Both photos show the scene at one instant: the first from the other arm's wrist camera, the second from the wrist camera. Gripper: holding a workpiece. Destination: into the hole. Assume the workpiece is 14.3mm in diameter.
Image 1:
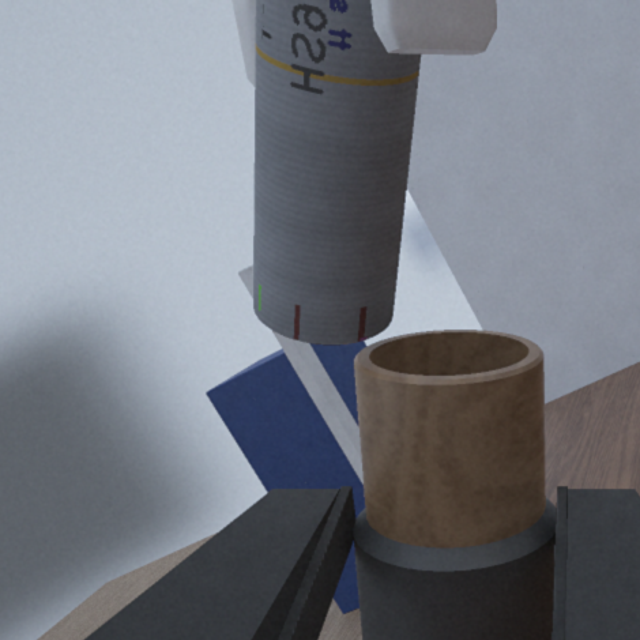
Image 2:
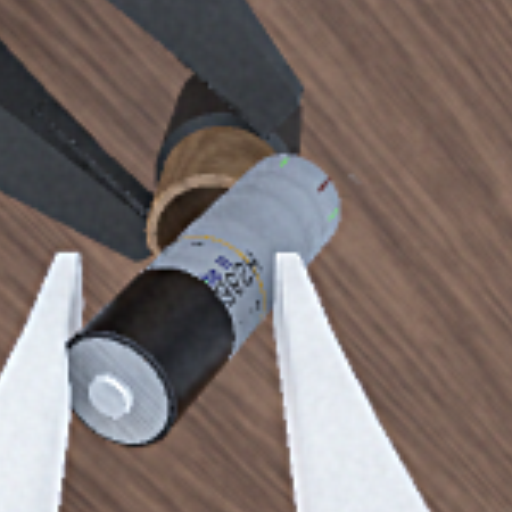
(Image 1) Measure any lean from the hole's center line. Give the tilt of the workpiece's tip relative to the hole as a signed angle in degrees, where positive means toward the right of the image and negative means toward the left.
-8.1°
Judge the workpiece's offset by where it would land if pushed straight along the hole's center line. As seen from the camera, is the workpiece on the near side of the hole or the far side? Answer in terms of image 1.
far
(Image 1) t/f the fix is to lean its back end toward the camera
false
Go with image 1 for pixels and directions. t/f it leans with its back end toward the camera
true
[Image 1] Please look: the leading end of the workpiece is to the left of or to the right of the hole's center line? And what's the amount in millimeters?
Left, 12.6 mm
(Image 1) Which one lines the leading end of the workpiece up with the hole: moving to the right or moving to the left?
Right
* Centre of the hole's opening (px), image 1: [449, 352]
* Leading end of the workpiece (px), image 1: [324, 311]
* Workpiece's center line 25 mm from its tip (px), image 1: [338, 74]
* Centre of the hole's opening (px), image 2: [212, 236]
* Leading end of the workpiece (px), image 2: [292, 201]
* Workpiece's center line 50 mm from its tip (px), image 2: [113, 392]
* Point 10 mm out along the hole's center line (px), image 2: [204, 272]
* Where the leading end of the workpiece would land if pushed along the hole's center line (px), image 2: [293, 190]
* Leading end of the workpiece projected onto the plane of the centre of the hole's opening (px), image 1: [327, 343]
